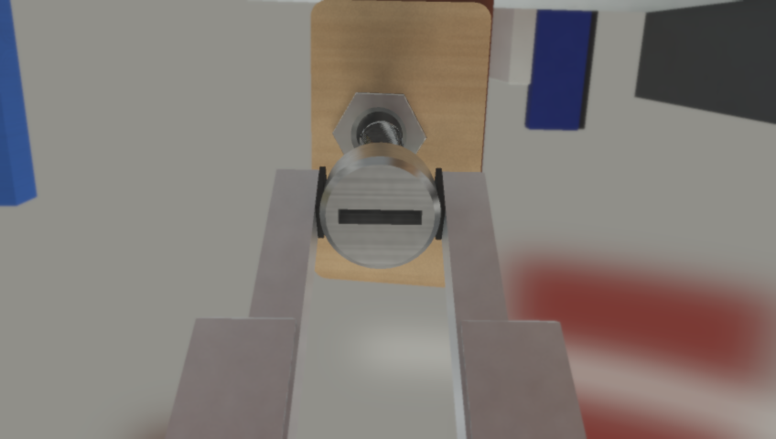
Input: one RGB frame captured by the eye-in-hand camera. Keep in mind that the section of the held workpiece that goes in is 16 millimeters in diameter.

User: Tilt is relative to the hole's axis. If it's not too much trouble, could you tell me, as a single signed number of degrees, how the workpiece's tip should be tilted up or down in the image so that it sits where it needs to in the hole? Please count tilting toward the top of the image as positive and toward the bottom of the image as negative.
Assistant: -6°
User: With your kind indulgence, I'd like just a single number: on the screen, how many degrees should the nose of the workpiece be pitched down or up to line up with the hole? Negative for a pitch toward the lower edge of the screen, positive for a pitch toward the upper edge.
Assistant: -6°
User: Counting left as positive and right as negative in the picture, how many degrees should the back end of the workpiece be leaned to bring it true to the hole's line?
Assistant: 8°
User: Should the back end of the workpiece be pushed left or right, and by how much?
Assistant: Left, 8°
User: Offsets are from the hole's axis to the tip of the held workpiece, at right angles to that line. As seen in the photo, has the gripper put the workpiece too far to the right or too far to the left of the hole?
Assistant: It has put it too far to the right.
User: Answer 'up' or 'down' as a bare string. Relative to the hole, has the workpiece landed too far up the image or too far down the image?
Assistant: down
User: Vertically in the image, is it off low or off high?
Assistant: Low
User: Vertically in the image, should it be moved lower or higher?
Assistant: Higher
